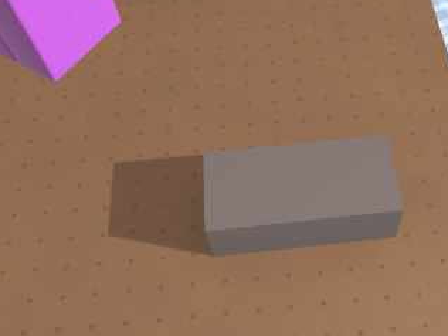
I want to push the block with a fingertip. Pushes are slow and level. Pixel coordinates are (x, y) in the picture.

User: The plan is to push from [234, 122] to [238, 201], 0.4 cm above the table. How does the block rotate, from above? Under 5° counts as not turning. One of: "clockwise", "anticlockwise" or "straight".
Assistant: anticlockwise
